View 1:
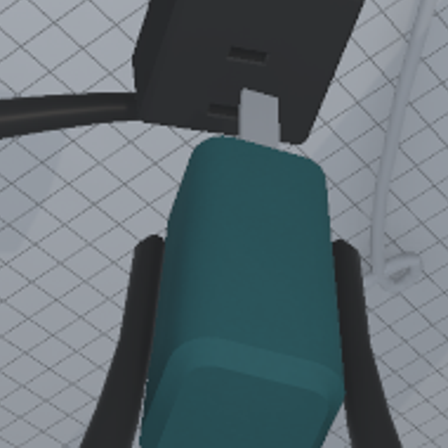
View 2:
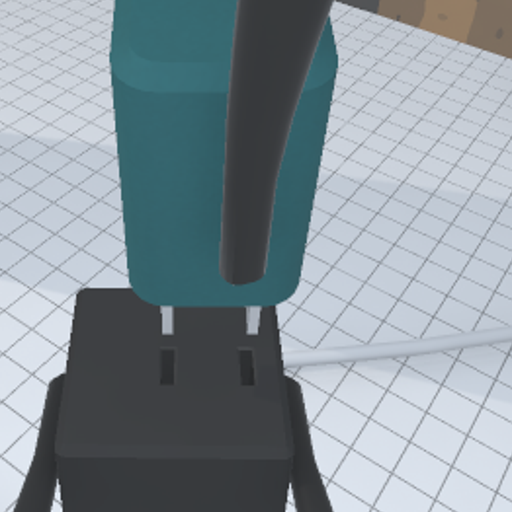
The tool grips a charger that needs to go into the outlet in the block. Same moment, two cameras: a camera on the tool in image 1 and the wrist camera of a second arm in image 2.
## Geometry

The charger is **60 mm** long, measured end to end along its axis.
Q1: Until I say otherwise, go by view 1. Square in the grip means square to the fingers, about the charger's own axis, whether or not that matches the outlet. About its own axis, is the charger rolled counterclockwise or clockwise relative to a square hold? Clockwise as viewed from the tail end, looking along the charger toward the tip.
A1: Clockwise

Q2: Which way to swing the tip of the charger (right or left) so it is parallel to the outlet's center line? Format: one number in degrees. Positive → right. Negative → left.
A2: -10

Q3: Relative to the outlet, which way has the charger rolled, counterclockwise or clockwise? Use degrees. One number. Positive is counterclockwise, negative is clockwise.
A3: 0

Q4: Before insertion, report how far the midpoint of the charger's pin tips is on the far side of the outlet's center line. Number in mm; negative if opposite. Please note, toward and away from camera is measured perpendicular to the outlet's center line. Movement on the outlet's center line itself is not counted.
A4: 0

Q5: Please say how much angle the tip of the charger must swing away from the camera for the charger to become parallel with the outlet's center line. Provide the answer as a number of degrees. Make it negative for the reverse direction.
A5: -6

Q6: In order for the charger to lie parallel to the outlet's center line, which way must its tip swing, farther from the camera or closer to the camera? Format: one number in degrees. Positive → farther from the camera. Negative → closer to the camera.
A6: -6

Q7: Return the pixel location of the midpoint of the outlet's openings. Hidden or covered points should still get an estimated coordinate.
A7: [237, 84]

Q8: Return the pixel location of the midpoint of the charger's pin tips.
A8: [247, 125]

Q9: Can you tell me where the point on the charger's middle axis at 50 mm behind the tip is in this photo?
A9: [241, 365]

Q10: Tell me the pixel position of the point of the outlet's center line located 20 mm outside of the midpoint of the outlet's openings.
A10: [256, 159]

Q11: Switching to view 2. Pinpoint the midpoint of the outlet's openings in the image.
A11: [207, 365]

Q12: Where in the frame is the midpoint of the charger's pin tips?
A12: [209, 316]

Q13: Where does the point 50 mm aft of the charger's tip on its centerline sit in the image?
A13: [219, 75]

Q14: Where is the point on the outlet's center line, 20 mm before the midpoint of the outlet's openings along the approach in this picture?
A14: [211, 275]

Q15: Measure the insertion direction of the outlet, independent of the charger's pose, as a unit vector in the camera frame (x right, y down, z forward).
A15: [0.00, 0.83, 0.55]

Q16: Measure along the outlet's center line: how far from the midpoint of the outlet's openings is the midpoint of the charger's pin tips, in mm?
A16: 11 mm

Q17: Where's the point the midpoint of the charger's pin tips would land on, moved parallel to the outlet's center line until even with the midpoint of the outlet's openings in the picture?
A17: [207, 365]

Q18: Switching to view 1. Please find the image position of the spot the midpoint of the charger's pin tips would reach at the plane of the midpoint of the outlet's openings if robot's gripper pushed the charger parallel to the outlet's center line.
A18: [237, 84]

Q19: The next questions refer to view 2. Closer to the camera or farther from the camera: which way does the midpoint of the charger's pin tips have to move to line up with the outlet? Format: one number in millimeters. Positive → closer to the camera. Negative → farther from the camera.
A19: 0
